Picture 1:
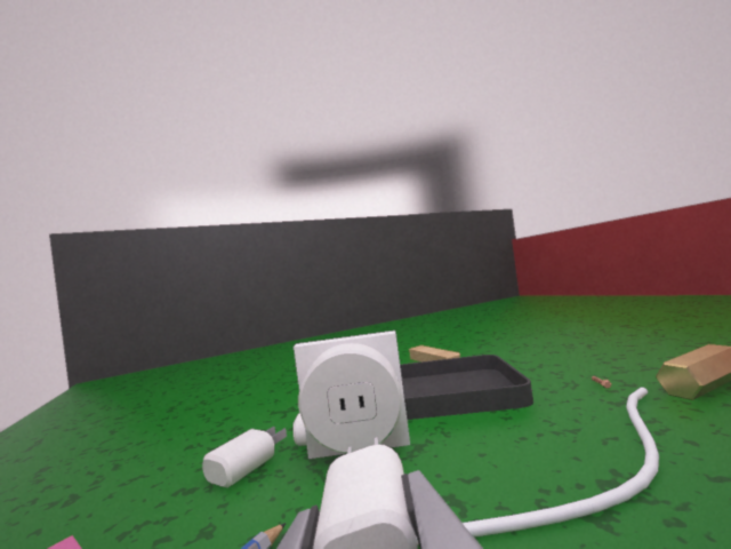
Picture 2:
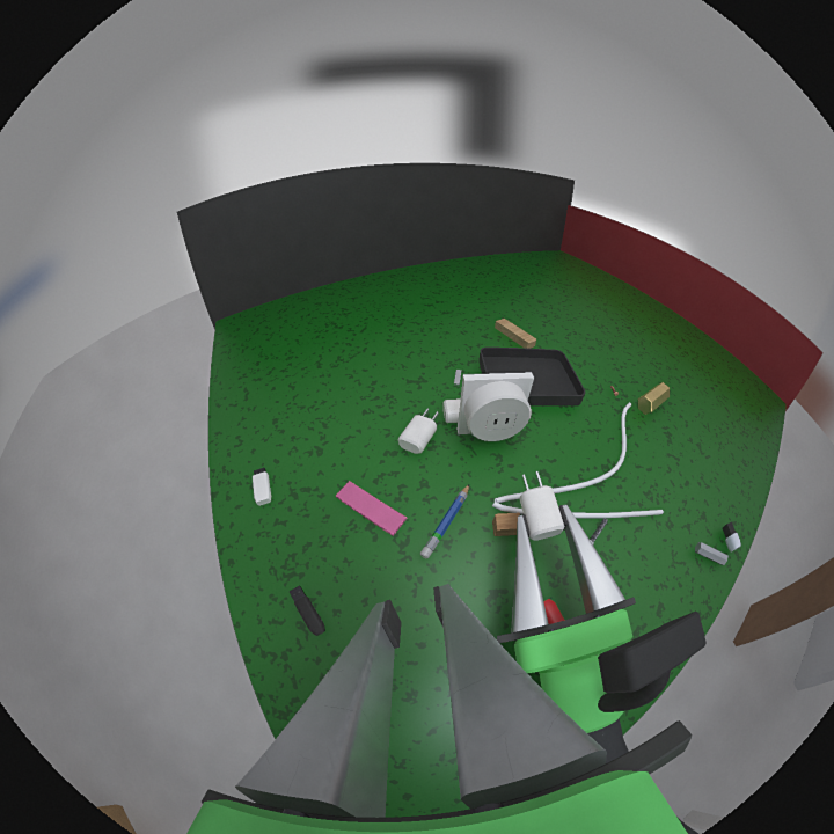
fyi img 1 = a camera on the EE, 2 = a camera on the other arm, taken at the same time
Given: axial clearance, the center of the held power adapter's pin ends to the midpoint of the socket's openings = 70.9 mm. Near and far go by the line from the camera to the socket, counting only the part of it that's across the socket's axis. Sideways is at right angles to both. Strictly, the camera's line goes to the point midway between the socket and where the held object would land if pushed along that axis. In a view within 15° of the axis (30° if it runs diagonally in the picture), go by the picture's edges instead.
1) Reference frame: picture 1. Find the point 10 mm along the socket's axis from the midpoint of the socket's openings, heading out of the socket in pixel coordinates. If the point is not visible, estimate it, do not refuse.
(351, 408)

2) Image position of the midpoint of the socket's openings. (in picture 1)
(352, 403)

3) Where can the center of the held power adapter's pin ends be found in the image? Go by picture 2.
(529, 474)

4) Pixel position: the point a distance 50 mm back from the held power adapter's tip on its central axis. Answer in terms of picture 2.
(544, 523)

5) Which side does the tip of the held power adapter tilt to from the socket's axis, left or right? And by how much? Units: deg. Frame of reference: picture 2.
Right, 1°

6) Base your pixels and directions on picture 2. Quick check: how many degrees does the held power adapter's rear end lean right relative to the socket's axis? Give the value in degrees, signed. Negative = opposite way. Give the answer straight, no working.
-1

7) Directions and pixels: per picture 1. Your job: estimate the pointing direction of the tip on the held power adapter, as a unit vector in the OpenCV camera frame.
[0.00, 0.00, 1.00]

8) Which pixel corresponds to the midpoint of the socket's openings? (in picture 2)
(501, 421)

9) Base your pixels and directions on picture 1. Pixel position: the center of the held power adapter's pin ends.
(365, 448)

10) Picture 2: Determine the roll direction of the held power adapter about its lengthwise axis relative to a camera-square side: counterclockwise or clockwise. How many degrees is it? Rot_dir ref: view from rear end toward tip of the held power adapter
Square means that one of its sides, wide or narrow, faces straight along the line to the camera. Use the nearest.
Hard to tell from this view: probably between 34° clockwise and 3° clockwise. A closer look or another angle would help.

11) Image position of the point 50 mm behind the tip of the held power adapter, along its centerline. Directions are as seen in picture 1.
(365, 530)

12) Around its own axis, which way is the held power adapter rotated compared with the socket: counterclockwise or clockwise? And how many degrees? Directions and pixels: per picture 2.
Counterclockwise, 12°

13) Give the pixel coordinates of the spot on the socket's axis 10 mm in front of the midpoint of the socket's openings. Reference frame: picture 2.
(503, 428)

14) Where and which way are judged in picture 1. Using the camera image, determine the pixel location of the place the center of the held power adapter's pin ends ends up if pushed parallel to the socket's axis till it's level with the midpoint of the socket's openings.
(364, 394)

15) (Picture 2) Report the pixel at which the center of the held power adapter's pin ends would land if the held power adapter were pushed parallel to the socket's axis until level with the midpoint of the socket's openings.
(510, 418)

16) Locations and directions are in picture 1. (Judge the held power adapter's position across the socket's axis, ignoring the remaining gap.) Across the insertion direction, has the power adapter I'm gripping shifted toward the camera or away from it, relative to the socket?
It has shifted toward the camera.

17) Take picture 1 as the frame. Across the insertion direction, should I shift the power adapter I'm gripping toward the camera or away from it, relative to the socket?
I should shift it away from the camera.
